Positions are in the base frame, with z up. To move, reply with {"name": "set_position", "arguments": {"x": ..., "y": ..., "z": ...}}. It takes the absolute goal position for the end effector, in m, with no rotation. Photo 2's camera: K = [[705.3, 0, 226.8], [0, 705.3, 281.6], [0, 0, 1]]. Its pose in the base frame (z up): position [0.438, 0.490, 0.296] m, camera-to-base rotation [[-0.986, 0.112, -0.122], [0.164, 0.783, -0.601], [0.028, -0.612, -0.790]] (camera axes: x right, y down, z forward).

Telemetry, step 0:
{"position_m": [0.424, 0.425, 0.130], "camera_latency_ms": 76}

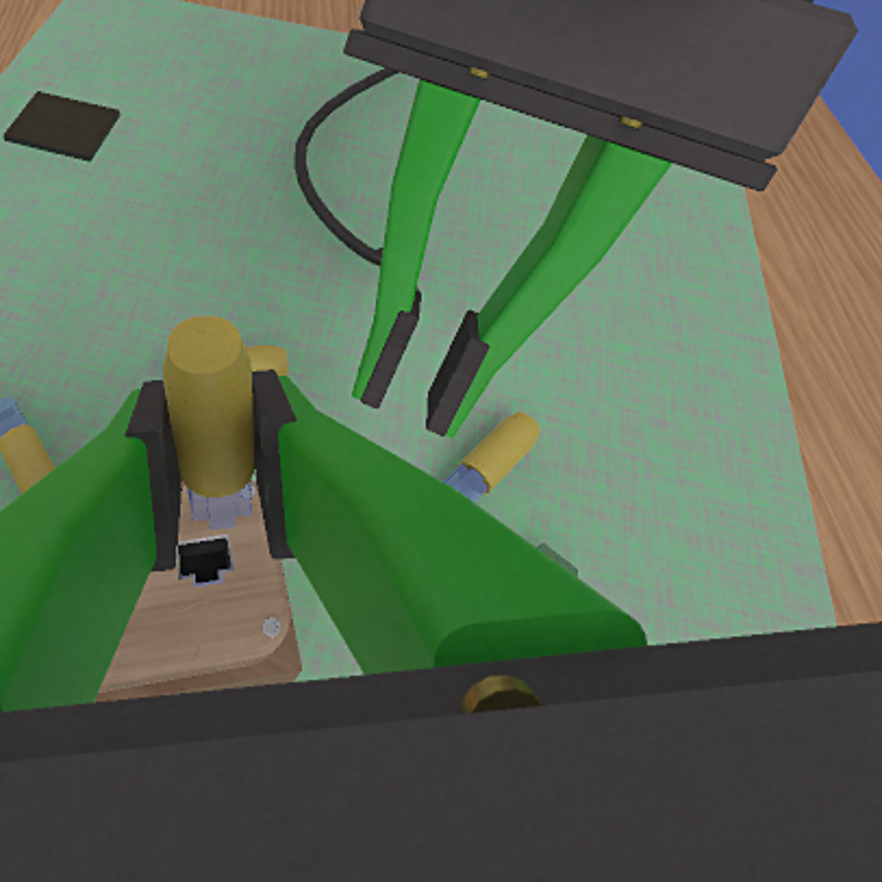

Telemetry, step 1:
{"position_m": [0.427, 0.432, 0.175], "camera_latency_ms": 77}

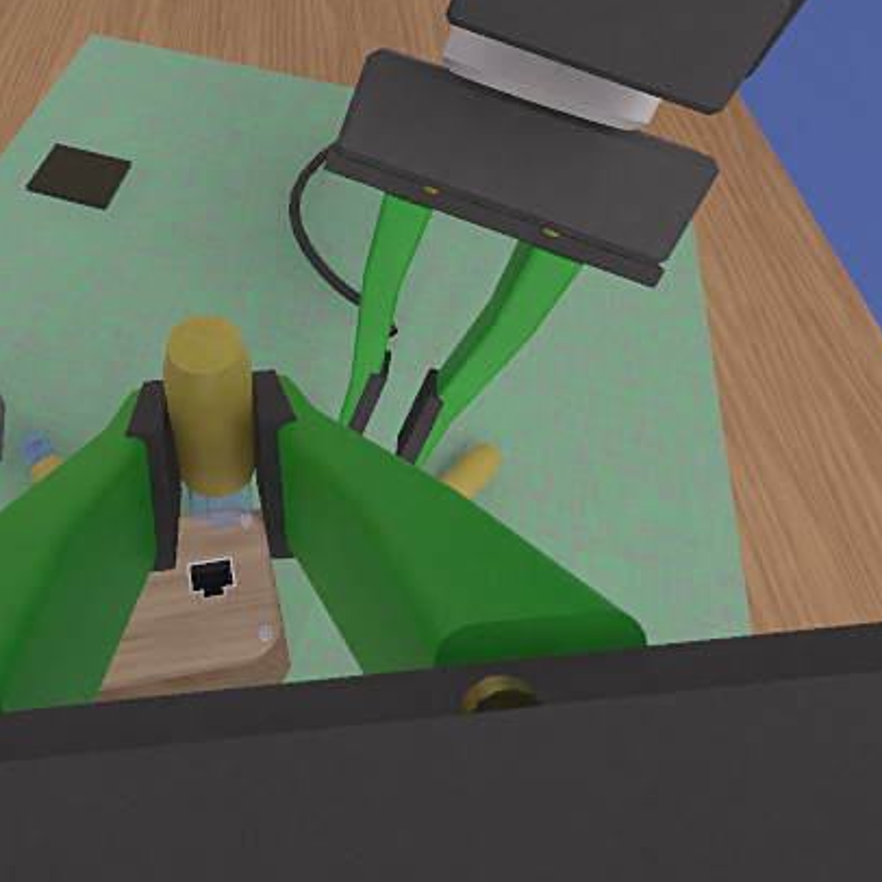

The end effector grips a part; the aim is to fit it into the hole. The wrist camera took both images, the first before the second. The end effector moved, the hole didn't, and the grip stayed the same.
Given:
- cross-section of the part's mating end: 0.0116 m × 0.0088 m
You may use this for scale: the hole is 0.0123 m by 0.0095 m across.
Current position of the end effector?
[0.427, 0.432, 0.175]

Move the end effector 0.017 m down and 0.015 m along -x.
{"name": "set_position", "arguments": {"x": 0.412, "y": 0.432, "z": 0.158}}
